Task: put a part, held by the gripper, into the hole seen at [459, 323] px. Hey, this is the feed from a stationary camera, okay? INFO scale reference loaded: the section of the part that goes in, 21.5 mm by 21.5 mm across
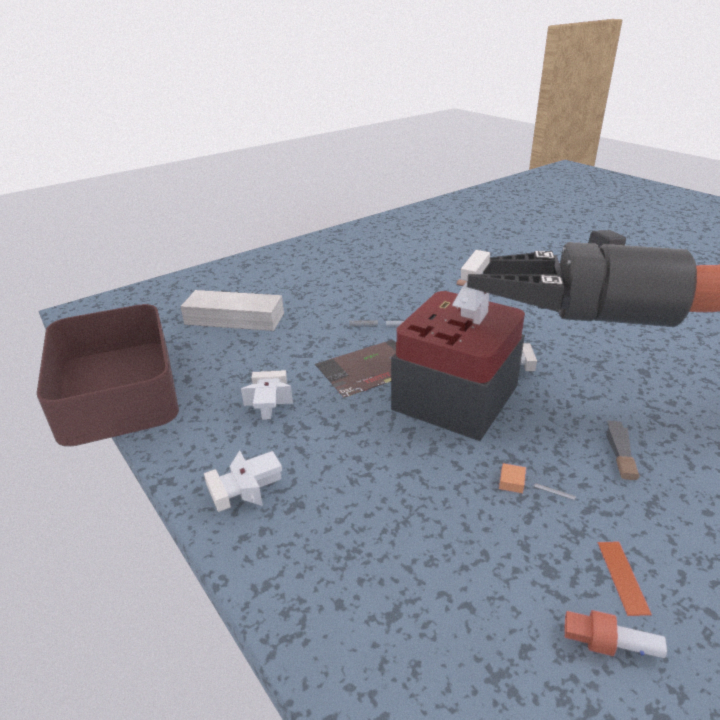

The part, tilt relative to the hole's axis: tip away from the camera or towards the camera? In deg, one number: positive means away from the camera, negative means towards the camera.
6

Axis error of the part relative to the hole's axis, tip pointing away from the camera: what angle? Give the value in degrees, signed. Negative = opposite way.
6

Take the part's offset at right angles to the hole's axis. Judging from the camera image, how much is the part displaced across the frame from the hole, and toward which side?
12.6 mm toward the right

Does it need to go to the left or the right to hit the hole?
left

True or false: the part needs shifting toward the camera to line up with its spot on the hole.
True

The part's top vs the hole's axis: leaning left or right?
left
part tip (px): (473, 316)
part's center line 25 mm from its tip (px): (474, 294)
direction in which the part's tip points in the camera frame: [0.08, 0.77, 0.64]
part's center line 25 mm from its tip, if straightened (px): (475, 292)
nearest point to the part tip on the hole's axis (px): (459, 317)
